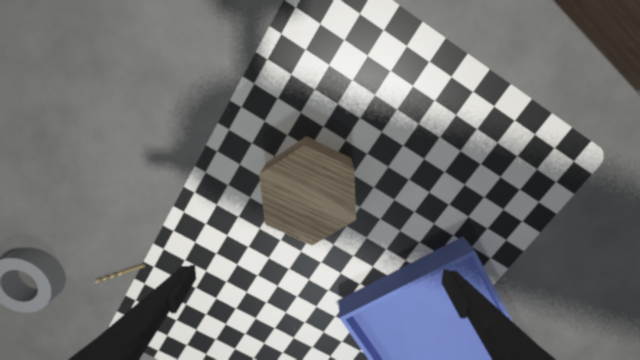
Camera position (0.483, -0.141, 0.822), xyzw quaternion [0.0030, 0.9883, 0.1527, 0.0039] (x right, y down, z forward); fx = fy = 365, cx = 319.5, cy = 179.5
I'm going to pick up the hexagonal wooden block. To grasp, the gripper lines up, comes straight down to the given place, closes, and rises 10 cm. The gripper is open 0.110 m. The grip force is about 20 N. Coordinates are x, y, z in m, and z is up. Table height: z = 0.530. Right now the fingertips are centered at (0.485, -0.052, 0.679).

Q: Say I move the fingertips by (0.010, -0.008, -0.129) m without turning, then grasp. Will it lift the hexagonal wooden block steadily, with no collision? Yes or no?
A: Yes

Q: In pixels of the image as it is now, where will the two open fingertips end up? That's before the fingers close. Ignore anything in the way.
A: (237, 173) and (378, 175)

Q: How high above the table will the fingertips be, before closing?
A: 0.020 m

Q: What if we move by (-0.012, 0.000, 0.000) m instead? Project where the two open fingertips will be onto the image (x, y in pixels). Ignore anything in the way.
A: (223, 271) and (469, 276)

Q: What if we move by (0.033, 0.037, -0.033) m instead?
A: (163, 297) and (358, 301)

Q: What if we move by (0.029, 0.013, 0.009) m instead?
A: (125, 310) and (378, 314)

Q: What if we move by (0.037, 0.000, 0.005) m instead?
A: (107, 278) and (360, 282)

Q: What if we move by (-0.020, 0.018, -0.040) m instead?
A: (258, 260) and (452, 264)

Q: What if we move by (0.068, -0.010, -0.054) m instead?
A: (107, 207) and (296, 210)

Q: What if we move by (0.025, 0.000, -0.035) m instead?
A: (171, 236) and (376, 240)

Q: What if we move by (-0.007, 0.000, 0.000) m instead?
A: (211, 271) and (457, 276)
